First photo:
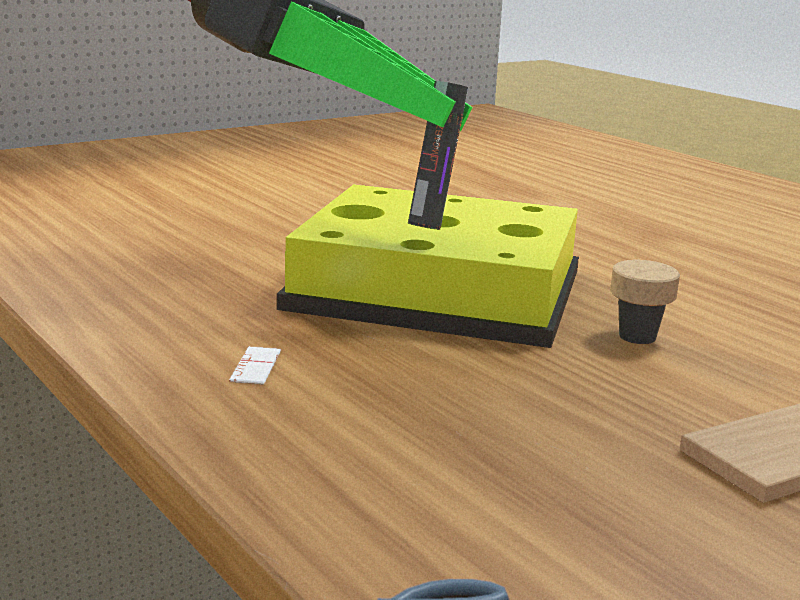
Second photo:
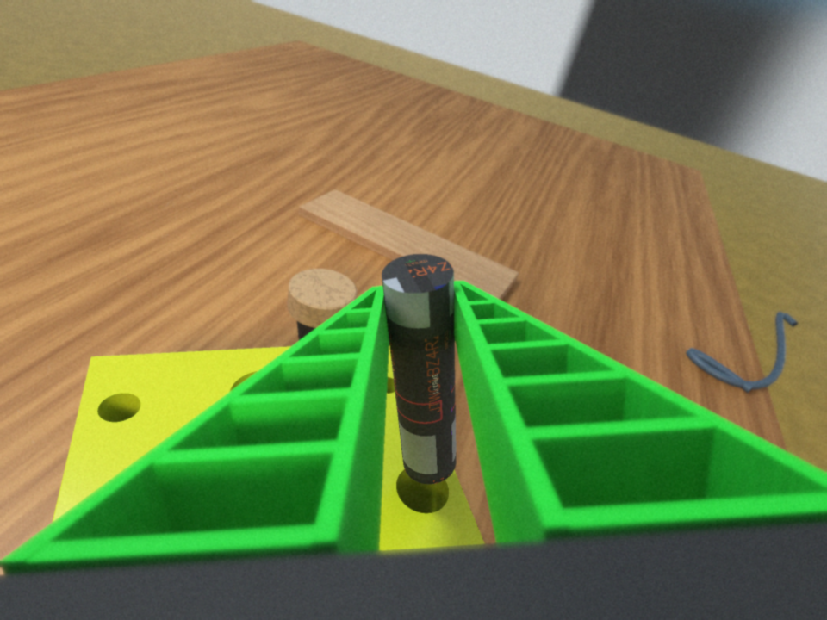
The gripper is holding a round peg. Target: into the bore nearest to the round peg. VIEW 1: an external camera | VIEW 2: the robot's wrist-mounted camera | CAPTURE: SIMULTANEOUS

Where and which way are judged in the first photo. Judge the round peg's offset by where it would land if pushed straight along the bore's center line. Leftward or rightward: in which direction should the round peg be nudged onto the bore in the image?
Leftward
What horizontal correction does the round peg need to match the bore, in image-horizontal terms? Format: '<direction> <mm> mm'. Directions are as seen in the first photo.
left 3.4 mm
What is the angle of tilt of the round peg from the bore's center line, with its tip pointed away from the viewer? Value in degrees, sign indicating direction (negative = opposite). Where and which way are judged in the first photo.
-13
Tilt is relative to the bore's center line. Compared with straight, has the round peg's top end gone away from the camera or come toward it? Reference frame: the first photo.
Away
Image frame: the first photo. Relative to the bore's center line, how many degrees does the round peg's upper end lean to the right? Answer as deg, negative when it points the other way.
8
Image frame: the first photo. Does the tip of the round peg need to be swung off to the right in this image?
Yes.
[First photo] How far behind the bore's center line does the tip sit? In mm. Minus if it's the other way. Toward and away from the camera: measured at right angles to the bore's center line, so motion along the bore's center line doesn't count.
-2.0
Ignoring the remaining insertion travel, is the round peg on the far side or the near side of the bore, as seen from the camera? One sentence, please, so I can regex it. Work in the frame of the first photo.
It is on the near side.
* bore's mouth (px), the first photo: [417, 244]
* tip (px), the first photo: [423, 226]
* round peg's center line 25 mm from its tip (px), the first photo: [431, 186]
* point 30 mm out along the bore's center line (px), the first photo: [419, 198]
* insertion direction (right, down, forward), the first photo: [-0.04, 0.93, 0.35]
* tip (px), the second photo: [429, 461]
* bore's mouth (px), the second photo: [422, 488]
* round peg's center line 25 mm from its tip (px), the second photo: [426, 418]
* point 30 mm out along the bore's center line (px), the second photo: [440, 441]
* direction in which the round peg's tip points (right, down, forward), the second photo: [0.06, 0.80, 0.60]
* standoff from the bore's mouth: 12.6 mm
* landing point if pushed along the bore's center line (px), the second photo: [422, 479]
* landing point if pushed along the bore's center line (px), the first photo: [422, 246]
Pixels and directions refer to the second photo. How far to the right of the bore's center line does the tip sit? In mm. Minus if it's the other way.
-1.3
